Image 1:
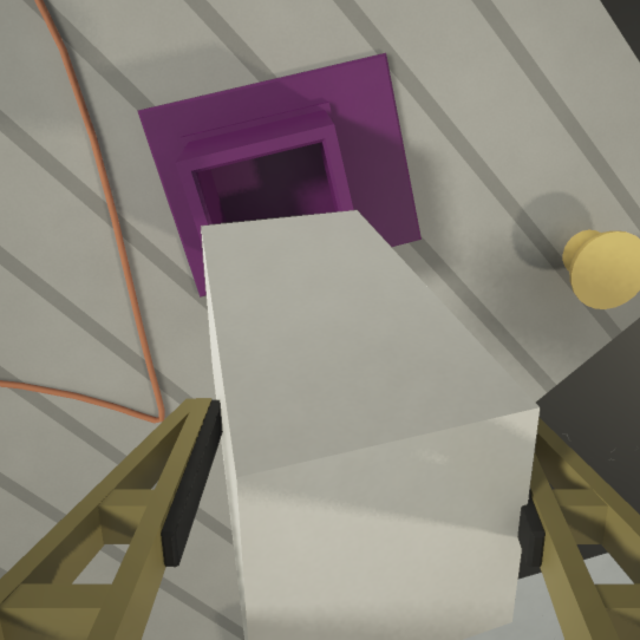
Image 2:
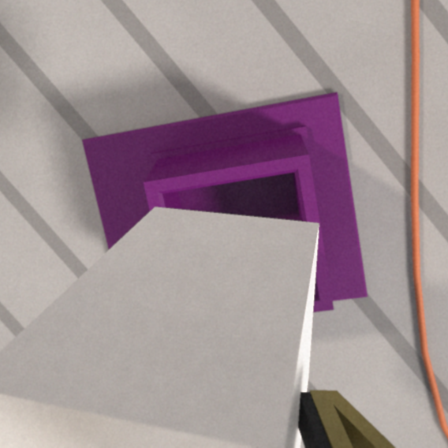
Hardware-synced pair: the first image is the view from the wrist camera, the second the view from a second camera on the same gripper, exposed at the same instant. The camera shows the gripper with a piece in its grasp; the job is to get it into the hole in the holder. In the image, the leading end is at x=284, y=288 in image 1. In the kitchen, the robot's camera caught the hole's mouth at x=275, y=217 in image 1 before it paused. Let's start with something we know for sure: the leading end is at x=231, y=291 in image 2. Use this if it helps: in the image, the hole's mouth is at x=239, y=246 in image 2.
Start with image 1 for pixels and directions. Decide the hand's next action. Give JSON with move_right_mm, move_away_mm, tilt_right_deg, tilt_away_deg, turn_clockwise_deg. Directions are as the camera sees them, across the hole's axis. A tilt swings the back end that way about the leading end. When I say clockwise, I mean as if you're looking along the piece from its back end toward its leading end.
{"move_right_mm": -1.1, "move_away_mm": -4.5, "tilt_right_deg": -9, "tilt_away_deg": -1, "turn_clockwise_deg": -12}

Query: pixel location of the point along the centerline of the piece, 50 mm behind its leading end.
x=346, y=441

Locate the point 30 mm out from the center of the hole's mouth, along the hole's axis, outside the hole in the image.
x=277, y=258

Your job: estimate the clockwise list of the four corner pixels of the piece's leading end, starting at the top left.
x=200, y=226, x=356, y=210, x=355, y=341, x=212, y=366

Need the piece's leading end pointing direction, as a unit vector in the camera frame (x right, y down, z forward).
[-0.30, -0.29, 0.91]

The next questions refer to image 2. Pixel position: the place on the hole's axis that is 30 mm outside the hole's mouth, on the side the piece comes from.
x=236, y=295

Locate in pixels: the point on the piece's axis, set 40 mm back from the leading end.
x=183, y=398

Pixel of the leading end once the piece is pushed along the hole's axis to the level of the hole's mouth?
x=235, y=231

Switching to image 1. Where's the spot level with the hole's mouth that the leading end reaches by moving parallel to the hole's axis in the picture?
x=280, y=231
